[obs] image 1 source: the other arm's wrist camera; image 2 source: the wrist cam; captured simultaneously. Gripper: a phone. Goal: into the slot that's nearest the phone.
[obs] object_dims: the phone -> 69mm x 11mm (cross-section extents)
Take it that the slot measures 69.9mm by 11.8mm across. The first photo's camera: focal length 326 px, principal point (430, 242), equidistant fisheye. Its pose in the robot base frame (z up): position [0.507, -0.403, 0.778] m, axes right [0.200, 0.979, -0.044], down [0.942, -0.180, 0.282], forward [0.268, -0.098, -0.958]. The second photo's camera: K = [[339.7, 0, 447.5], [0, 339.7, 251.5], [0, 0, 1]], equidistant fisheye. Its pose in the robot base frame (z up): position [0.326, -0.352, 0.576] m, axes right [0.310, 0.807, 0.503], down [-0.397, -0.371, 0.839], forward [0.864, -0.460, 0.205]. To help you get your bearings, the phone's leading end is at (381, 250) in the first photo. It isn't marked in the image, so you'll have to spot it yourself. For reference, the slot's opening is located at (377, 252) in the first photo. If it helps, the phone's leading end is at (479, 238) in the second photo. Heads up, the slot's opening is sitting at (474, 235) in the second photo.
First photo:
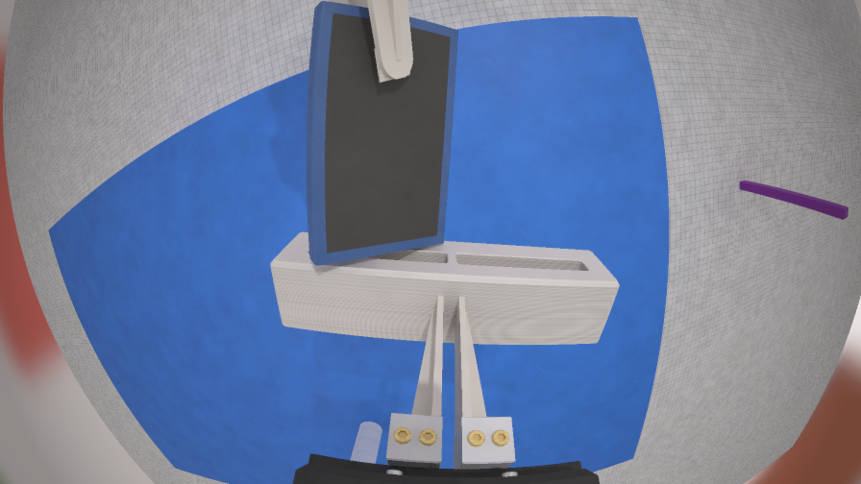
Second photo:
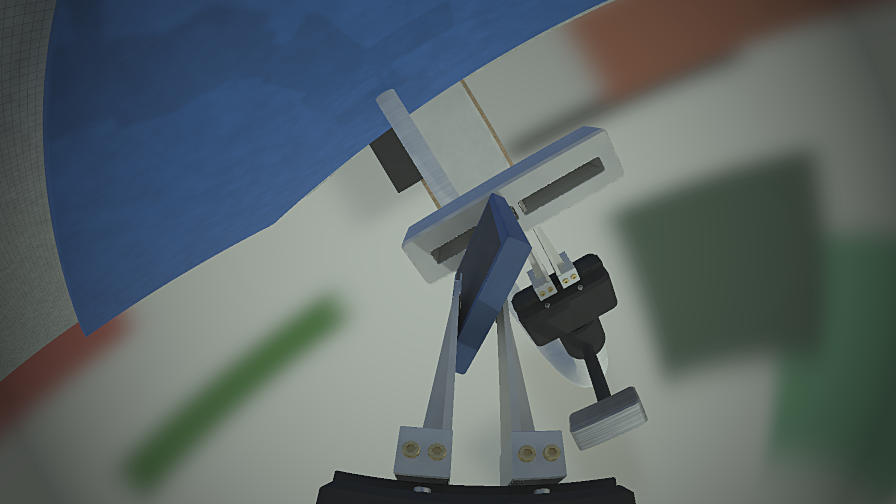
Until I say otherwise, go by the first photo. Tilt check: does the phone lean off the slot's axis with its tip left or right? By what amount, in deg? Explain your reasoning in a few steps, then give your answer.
Tip at (381, 250)
50 mm back along its center line: (383, 144)
If it were straight, that would be at (382, 145)
The difference has a component of 1.8 px right
At about 2.27 px/mm, that's 1.8 / 2.27 = 0.8 mm
Its rear end leans asin(0.8 / 50) = 1° that way, so its tip points left
Final answer: left, 1°
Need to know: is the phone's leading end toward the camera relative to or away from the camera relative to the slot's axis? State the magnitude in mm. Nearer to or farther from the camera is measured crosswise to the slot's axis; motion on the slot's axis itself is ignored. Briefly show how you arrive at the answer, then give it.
The first photo: tip at (381, 250), slot at (377, 252)
The second photo: tip at (479, 238), slot at (474, 235)
Let g be the gap along the axis, d the offset away from the first photo's camera, and s the offset to the right in the first photo
s ≈ 2.0 mm
In the first photo it looks 1.4 mm out along the axis: 0.9 g + 0.44 d = 1.4
In the second photo it looks 2.6 mm out along the axis: 0.35 g - 0.79 d - 0.51 s = 2.6
Solving: g = 3.1 mm, d = -3.2 mm
Final answer: toward, 3.2 mm
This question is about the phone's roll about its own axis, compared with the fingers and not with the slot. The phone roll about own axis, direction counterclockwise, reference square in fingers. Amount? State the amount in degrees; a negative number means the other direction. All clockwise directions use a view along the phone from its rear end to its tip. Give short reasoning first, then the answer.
Across its tip, its midline runs from (312, 261) to (438, 240)
Square in the fingers, that would run from (324, 270) to (423, 234)
So it's rolled about 20° clockwise
Final answer: -20
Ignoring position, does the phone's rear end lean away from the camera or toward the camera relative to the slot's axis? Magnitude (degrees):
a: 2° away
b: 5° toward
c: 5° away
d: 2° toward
c
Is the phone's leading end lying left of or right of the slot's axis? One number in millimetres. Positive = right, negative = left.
+2.0
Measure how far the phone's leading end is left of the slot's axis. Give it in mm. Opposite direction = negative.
-2.0
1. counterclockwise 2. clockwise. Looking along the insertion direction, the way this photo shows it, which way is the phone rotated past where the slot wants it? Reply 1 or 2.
1
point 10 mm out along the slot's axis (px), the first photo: (376, 234)
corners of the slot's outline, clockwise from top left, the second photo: (429, 252), (512, 205), (519, 218), (438, 264)
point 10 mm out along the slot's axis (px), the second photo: (474, 240)
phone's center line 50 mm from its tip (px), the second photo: (481, 263)
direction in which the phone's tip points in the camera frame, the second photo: [0.07, -0.32, 0.94]
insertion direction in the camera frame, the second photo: [0.02, -0.39, 0.92]
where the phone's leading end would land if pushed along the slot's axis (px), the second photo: (479, 237)
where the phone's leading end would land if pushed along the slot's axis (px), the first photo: (381, 255)
